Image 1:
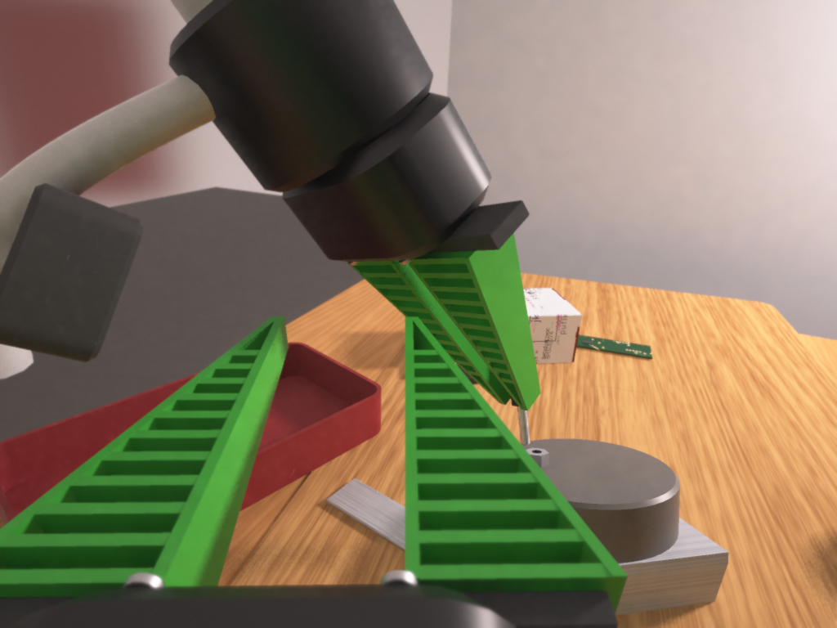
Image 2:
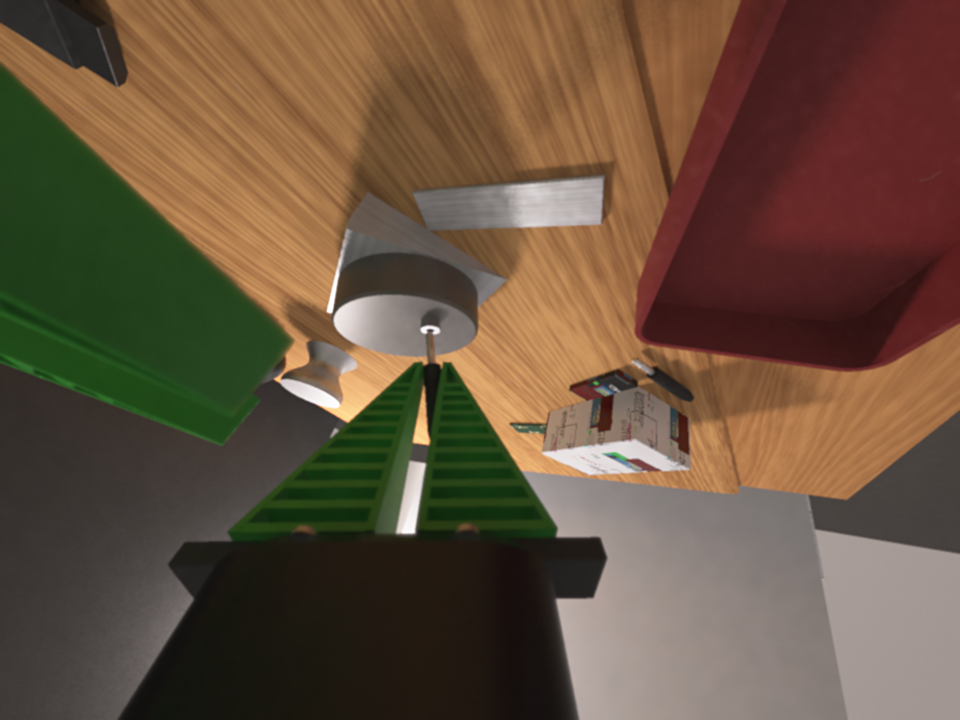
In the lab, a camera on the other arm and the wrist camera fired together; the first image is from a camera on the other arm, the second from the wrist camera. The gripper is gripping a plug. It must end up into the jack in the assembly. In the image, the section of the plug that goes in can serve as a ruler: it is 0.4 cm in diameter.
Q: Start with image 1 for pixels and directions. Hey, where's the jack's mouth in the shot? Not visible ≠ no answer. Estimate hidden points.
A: (536, 451)
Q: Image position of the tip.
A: (525, 444)
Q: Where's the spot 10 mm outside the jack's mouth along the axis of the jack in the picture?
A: (536, 430)
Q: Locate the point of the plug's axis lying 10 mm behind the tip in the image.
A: (523, 422)
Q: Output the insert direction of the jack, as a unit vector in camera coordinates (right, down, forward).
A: [0.02, 1.00, 0.09]
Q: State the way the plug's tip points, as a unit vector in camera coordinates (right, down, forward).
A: [0.11, 0.99, 0.01]
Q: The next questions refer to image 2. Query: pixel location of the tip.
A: (429, 332)
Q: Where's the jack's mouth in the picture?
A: (430, 330)
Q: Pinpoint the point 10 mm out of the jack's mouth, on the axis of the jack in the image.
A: (429, 348)
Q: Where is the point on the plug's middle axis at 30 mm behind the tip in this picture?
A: (433, 390)
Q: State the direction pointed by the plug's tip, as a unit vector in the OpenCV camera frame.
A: [-0.13, -0.92, 0.38]
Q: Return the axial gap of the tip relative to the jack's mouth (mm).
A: 5 mm
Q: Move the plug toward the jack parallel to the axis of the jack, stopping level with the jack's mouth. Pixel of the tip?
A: (429, 324)
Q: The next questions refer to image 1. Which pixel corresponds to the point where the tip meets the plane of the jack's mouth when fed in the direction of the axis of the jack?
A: (525, 454)
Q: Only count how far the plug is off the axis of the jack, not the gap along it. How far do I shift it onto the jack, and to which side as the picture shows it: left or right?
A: 5 mm to the right
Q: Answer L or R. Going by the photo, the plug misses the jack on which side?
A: L
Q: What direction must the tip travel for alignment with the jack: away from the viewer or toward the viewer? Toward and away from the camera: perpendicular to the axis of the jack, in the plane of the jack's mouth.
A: Away
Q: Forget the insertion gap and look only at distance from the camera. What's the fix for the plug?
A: Move it away from the camera.
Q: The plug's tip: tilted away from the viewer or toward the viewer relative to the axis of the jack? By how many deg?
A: Toward, 3 degrees
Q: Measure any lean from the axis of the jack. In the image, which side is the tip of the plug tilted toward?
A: Right
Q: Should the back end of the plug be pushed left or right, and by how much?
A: Right, 6°
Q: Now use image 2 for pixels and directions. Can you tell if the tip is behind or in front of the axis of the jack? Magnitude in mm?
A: In front, 7 mm
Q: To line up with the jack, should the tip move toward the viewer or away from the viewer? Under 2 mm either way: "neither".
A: Away
